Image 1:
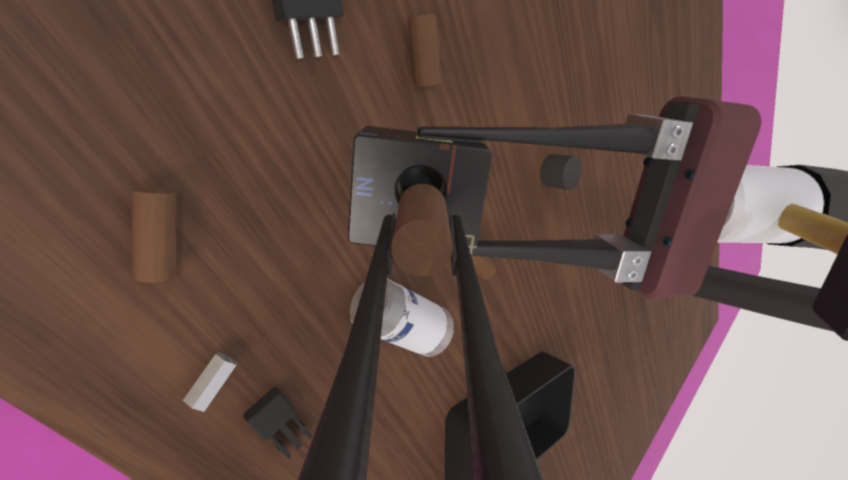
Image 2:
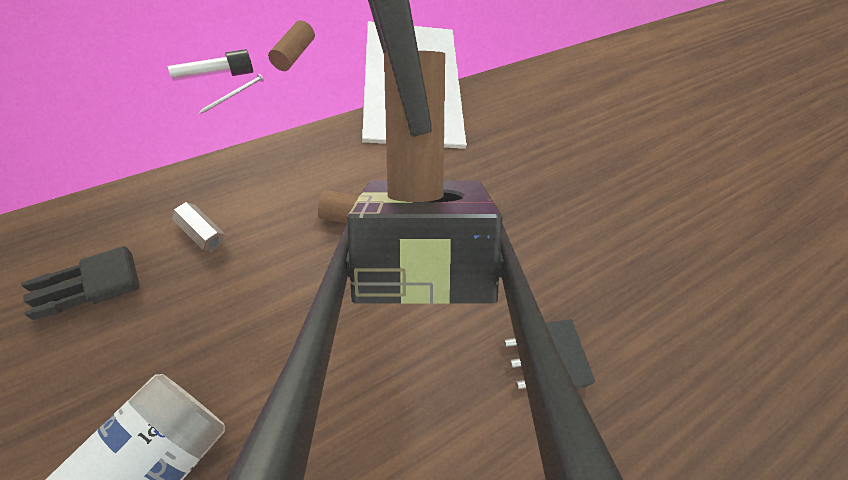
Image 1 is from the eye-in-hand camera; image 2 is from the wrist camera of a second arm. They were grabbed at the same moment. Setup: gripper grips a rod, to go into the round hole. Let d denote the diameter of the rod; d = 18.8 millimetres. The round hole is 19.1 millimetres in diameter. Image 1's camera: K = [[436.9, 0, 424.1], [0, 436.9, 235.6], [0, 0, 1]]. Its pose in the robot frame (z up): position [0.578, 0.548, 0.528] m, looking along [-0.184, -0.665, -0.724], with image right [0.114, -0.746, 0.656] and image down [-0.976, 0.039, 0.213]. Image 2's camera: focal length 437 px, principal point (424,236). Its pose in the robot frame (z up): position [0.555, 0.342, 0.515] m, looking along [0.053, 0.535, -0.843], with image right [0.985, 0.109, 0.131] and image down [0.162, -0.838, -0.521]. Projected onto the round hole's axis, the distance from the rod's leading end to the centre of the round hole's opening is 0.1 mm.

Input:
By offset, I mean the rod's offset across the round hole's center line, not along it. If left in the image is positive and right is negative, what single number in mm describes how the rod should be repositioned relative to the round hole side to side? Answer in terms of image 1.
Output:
+1 mm
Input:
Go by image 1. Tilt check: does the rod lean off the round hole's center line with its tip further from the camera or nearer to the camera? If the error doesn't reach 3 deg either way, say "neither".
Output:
neither
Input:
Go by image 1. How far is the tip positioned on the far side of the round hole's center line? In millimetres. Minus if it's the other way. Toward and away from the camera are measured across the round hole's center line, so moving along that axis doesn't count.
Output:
6
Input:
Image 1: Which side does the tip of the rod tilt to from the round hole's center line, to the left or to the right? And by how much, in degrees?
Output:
0 deg
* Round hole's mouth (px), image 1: (420,190)
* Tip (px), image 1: (422,206)
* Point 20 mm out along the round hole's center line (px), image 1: (420,205)
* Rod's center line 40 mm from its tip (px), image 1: (422,243)
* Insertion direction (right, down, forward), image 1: [0.00, -0.35, 0.94]
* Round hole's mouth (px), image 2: (434,195)
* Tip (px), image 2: (415,195)
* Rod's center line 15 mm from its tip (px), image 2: (415,150)
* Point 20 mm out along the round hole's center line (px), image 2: (434,134)
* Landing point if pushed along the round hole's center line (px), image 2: (415,196)
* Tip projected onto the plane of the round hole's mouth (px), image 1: (422,206)
